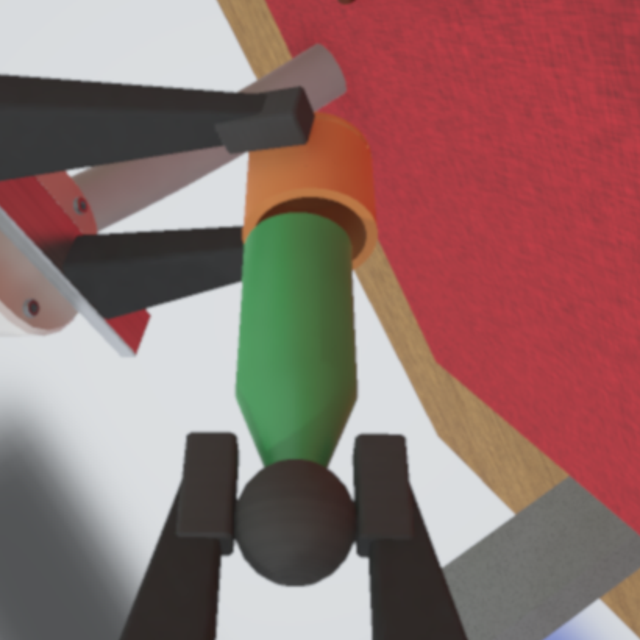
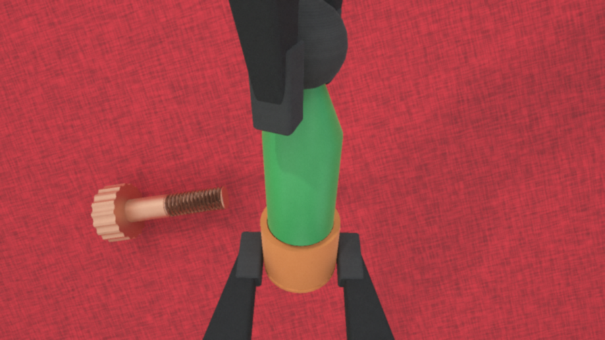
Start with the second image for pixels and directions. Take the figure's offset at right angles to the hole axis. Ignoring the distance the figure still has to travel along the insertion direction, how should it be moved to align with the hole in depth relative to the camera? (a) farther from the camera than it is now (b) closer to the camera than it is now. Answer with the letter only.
a
